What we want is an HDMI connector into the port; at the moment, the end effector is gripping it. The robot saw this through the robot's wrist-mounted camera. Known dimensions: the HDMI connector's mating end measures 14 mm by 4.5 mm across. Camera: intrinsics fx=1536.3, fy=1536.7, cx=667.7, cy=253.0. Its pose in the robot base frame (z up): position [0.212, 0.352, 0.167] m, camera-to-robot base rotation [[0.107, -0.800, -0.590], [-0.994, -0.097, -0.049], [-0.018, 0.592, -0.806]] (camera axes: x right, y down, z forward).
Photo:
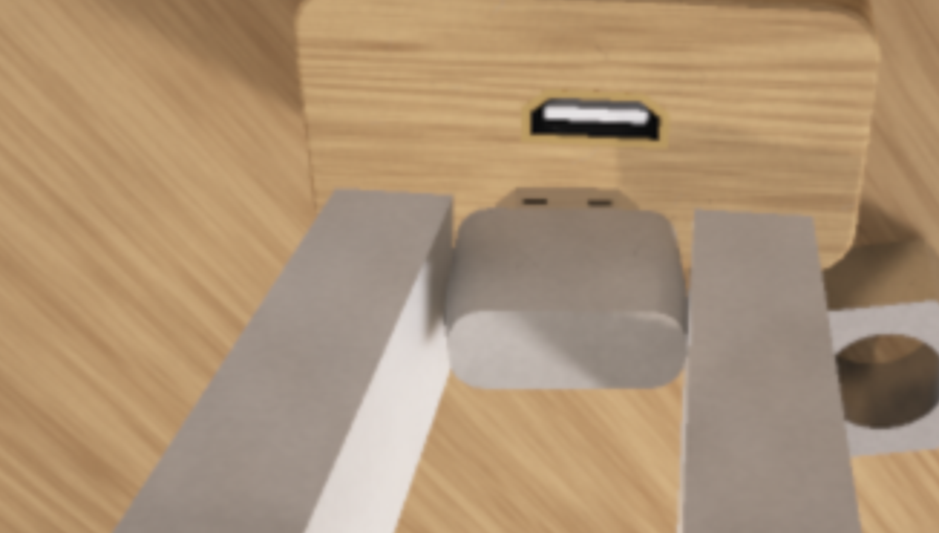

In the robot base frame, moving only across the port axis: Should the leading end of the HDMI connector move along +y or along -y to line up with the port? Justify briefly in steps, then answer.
Move right ≈ 1.8 mm, along [-0.02, -1.00, 0.00]
Move farther from the camera ≈ 3.0 mm, along [-1.00, 0.02, 0.00]
y: 1.8 × -1.0 + 3.0 × 0.02 = -1.7 mm
Answer: -y

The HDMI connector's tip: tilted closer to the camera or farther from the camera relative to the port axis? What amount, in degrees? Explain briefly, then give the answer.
If it were straight, the HDMI connector would be seen about 35° from end-on
It's seen about 21° from end-on
Its tail end leans 35 - 21 = 14° closer to the camera, so its tip points farther from the camera
Answer: Farther, 14 deg

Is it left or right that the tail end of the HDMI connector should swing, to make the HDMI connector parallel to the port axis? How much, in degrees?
Left, 3 deg

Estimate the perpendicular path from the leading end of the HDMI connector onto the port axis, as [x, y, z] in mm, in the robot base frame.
[-3.0, -1.8, 0.0]

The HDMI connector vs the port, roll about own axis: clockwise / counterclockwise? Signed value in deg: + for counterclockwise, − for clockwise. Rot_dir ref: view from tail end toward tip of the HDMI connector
0

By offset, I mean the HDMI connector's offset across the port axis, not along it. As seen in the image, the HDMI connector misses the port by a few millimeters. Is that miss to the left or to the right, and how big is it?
To the left, 1.8 mm

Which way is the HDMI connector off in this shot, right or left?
It's off to the left.

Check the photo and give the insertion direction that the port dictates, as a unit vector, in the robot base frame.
[0.00, 0.00, -1.00]

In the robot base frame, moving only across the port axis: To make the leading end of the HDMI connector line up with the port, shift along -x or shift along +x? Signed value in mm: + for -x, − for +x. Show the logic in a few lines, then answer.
Move right ≈ 1.8 mm, along [-0.02, -1.00, 0.00]
Move farther from the camera ≈ 3.0 mm, along [-1.00, 0.02, 0.00]
x: 1.8 × -0.02 + 3.0 × -1.0 = -3.0 mm
Answer: 3.0

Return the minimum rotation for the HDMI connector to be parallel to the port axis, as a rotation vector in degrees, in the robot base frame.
[-3, -14, 0]

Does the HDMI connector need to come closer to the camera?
No.

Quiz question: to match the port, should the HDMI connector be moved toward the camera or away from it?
Away from it

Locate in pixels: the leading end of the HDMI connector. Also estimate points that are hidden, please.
[567, 208]

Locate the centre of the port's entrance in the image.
[595, 118]

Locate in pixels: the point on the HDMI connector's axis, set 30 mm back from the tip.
[567, 344]

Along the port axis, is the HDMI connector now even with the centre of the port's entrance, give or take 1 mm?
No

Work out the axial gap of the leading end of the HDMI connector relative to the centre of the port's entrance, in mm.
22.2 mm

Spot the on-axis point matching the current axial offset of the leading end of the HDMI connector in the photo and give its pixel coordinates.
[582, 234]

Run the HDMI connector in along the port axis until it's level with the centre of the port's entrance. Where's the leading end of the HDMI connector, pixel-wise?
[581, 93]

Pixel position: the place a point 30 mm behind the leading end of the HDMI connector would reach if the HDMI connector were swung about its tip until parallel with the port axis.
[541, 415]

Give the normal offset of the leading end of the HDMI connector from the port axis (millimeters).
3.5 mm
